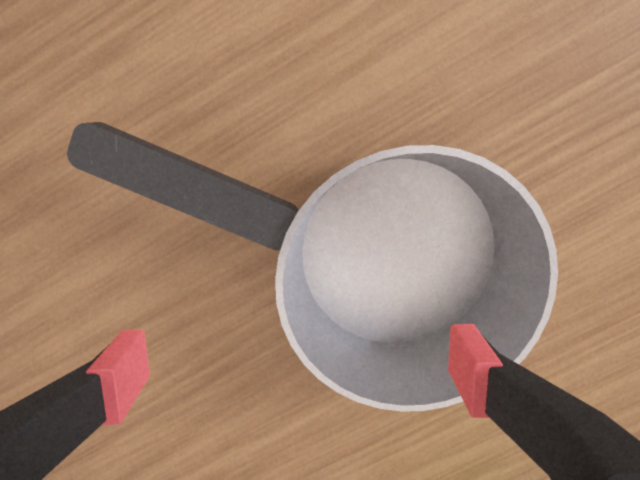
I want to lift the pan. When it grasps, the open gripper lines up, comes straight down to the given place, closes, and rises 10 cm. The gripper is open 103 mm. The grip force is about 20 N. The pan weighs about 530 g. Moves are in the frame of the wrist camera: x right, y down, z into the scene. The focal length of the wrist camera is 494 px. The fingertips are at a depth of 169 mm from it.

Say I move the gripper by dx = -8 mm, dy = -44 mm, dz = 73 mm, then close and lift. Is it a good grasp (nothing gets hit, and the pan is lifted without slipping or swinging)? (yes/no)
no
